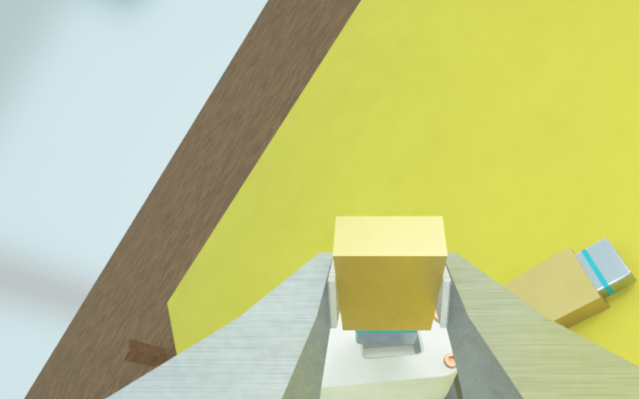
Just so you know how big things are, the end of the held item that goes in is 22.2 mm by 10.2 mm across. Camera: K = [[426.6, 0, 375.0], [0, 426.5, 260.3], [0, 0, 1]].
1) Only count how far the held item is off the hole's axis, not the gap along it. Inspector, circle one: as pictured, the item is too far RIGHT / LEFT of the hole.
Left

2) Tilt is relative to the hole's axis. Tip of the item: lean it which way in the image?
Left

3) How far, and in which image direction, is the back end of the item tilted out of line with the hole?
2° to the left

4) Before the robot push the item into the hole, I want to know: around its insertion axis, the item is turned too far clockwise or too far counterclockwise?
Too far clockwise

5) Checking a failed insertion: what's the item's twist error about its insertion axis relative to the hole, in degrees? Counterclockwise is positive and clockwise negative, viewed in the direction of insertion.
-6°

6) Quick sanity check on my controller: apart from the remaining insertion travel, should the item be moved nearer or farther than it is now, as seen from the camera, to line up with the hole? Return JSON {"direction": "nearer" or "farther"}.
{"direction": "farther"}

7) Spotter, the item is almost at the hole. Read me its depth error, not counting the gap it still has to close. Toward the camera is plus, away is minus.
+0.9 mm

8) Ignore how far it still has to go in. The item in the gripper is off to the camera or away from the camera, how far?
To the camera, 0.9 mm.
